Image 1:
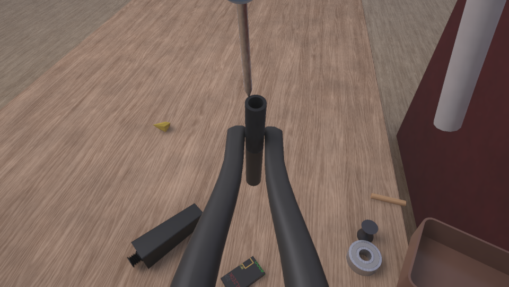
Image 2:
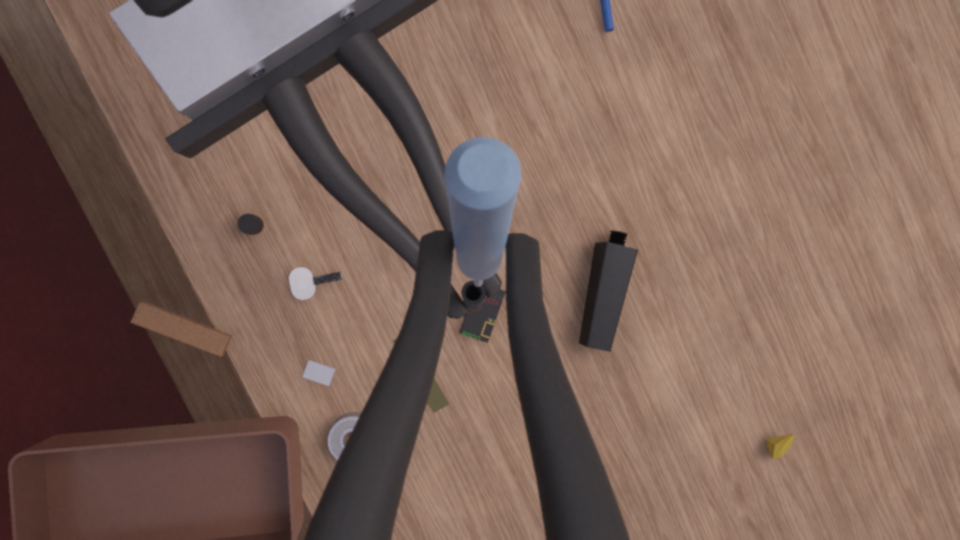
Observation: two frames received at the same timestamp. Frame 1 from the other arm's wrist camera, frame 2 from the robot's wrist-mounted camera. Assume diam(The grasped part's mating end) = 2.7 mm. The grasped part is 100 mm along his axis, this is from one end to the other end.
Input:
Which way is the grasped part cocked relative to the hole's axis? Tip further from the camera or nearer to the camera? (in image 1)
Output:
Further
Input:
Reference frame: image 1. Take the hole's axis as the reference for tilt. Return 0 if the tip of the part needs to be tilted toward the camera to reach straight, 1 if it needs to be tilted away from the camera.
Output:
0
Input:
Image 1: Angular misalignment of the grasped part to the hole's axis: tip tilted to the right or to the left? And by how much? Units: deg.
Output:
2.8° right
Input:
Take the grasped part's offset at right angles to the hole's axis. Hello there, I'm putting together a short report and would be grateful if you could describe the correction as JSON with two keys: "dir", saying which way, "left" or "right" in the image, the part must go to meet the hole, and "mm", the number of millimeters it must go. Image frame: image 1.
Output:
{"dir": "right", "mm": 2.5}
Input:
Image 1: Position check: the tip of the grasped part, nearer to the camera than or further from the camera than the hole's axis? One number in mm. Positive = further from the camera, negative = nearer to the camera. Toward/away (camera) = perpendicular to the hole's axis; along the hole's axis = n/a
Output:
-0.9
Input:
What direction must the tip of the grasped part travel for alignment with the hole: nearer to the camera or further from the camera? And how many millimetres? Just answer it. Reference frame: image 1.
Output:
0.9 mm further
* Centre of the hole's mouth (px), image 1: [255, 102]
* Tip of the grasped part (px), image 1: [248, 96]
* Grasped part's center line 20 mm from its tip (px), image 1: [245, 52]
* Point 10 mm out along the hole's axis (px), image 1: [256, 82]
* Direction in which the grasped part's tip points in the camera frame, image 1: [0.03, 0.51, 0.86]
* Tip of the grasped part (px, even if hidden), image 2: [477, 284]
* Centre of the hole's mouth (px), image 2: [473, 292]
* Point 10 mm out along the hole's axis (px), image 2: [473, 290]
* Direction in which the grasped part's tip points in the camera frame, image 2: [-0.01, 0.19, 0.98]
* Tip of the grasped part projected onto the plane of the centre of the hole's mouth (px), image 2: [477, 285]
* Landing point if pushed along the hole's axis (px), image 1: [248, 104]
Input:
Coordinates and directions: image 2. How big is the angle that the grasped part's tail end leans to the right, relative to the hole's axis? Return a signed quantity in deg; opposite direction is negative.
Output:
0.3
